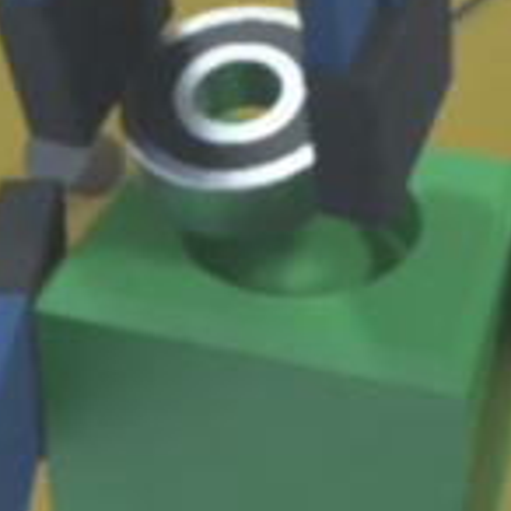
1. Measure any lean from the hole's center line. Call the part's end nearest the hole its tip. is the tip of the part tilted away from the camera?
yes
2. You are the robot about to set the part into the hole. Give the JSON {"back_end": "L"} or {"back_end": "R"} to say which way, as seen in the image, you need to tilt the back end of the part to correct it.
{"back_end": "R"}
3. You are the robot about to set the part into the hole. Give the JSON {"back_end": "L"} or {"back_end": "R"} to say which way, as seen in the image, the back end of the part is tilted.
{"back_end": "L"}
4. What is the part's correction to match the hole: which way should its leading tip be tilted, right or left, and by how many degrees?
Left, 5 degrees
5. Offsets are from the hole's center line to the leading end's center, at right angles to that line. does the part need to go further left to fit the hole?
no
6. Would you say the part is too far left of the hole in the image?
Yes
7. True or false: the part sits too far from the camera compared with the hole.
True
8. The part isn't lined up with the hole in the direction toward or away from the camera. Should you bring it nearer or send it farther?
Nearer
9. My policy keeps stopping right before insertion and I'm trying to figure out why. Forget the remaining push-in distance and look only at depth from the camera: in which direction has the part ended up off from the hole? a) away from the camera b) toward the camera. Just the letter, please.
a
